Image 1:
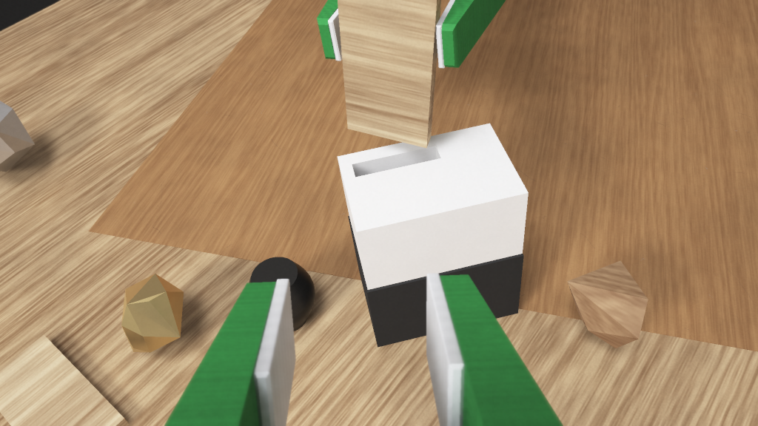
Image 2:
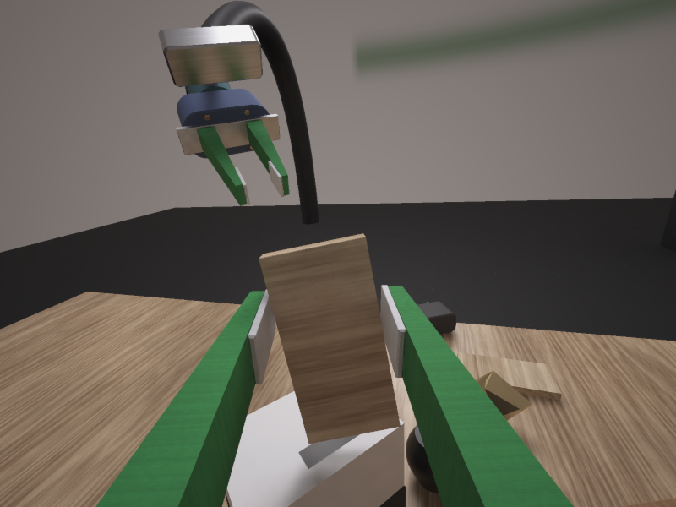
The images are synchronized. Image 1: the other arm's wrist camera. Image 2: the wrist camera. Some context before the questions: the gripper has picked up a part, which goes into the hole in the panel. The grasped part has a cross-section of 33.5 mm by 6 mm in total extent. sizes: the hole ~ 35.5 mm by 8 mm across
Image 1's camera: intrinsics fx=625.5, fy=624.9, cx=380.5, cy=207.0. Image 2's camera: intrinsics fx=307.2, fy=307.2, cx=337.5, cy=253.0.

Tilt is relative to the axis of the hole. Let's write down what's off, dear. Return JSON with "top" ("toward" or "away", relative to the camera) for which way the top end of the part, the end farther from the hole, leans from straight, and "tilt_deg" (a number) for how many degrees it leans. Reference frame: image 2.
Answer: {"top": "away", "tilt_deg": 6}

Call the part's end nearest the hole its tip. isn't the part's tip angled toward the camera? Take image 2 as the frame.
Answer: yes

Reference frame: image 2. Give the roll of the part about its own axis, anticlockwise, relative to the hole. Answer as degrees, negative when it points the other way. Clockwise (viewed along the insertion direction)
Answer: -32

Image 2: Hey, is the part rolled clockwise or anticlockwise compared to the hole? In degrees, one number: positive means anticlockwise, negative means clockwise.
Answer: -32

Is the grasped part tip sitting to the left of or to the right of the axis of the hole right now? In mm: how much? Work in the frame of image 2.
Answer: Right, 4 mm

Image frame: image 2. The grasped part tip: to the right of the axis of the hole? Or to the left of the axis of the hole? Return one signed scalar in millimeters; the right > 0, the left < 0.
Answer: 4

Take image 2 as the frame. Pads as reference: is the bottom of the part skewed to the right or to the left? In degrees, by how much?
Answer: Right, 10 deg

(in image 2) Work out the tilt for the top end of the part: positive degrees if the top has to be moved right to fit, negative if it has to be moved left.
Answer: +7°

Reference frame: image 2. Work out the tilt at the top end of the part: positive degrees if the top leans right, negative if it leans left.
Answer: -7°

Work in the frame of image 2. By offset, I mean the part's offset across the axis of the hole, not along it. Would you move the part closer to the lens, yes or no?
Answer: No

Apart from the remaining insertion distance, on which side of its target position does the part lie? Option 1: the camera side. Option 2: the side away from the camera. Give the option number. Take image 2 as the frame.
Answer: 1

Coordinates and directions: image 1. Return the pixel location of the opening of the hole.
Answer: (396, 161)

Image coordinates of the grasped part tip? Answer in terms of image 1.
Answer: (389, 133)

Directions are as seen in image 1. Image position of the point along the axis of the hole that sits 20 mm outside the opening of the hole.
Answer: (391, 122)

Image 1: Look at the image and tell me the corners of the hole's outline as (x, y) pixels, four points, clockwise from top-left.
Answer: (351, 164), (435, 145), (441, 158), (355, 177)

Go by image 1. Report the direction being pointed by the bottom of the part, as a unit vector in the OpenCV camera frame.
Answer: [0.01, 0.59, 0.81]

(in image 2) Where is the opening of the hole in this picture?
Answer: (343, 434)

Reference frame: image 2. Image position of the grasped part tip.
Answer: (354, 429)

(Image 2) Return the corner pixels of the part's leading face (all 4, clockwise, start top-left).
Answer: (309, 431), (397, 414), (400, 427), (308, 444)

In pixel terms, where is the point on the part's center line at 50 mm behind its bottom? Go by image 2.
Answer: (325, 304)

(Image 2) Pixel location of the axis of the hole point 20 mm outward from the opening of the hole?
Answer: (339, 394)

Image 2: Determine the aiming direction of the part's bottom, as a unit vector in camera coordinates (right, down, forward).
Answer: [0.20, 0.95, 0.23]

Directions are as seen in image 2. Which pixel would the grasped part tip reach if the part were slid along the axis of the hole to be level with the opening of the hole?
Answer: (355, 447)

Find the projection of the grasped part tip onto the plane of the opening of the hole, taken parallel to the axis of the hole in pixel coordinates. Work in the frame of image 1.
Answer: (390, 150)
